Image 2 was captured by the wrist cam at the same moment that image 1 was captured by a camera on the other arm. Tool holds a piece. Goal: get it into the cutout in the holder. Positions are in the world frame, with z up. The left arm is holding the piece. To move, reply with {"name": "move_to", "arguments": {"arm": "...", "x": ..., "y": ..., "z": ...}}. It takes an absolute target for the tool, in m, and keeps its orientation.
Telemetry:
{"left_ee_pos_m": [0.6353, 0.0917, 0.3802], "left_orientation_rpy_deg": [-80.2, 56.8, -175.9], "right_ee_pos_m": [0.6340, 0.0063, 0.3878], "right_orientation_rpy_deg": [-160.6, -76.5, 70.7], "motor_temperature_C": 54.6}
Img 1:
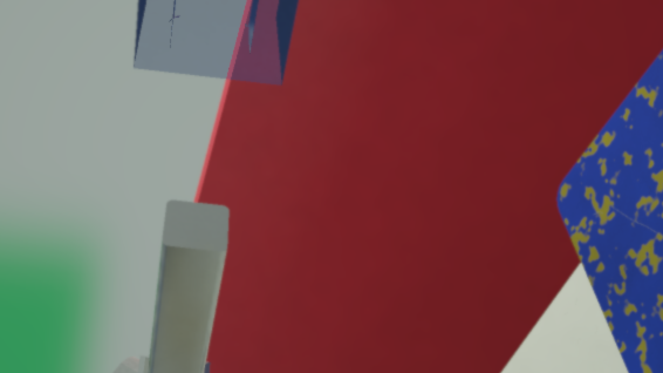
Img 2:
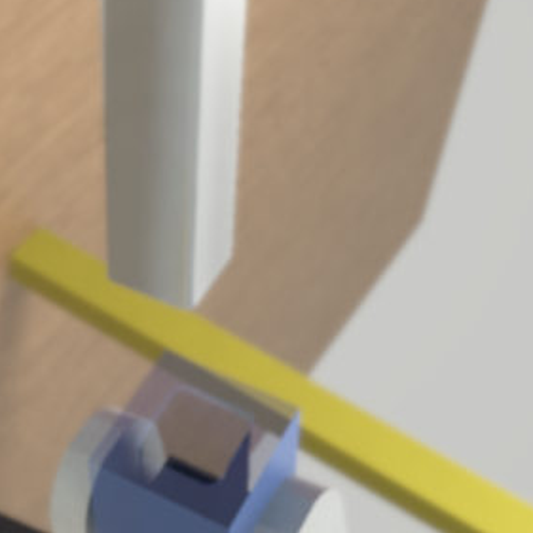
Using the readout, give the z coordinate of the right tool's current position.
0.3878 m
